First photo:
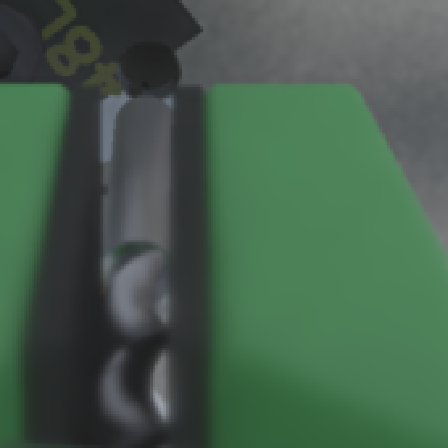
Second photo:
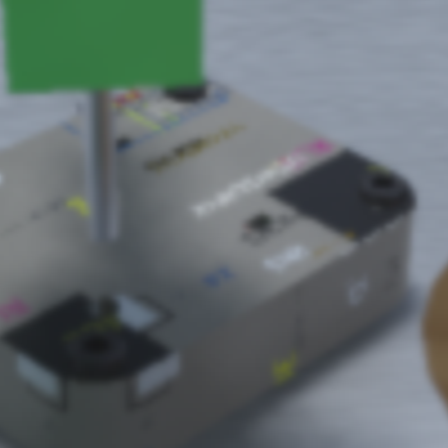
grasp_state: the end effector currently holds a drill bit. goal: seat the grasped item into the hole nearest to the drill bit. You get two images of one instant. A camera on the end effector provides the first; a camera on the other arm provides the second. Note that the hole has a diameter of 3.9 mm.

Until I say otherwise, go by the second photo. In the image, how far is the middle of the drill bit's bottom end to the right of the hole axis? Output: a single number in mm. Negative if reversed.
0
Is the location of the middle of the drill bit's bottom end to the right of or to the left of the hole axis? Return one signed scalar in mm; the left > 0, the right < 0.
0
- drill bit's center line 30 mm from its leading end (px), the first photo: (134, 344)
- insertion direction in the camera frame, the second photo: [-0.06, 0.84, 0.53]
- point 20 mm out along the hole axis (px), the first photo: (142, 181)
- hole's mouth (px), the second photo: (105, 306)
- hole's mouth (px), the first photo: (148, 72)
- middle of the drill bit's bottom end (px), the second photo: (103, 235)
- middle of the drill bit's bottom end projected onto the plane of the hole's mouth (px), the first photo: (148, 73)
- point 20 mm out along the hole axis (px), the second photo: (100, 162)
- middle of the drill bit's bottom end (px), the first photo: (145, 124)
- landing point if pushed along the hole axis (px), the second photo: (105, 306)
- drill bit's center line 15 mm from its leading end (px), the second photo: (99, 122)
